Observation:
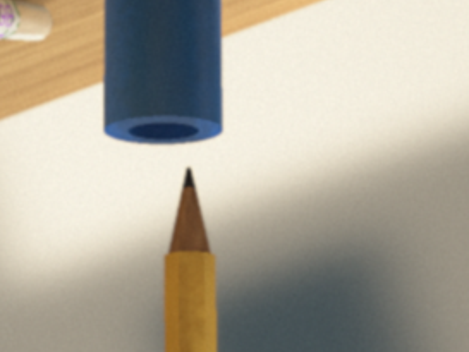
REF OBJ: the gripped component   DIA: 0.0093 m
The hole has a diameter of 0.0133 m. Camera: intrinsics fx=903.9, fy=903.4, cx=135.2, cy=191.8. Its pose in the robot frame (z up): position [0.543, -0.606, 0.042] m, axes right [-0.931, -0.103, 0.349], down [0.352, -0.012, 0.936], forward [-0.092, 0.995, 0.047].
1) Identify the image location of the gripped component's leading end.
(188, 167)
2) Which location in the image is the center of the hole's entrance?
(163, 131)
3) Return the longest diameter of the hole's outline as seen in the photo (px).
71 px
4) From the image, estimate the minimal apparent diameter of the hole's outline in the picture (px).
17 px
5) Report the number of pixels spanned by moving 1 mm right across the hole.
5.4
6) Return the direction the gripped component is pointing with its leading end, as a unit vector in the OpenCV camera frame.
[0.00, -0.98, 0.17]
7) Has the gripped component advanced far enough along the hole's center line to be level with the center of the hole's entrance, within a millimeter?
No
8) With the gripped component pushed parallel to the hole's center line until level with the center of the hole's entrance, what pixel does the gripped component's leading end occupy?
(188, 131)
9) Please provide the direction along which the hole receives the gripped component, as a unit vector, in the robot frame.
[-0.36, 0.19, -0.91]
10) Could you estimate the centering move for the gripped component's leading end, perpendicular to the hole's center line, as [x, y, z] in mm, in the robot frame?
[4.3, 0.7, -1.6]
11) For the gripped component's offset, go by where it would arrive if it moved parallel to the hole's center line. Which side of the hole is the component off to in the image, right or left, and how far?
Right, 4.7 mm
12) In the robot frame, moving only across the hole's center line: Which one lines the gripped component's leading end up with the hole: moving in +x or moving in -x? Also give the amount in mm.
+x, 4.3 mm
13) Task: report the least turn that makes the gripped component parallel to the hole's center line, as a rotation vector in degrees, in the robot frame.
[0, 0, 0]
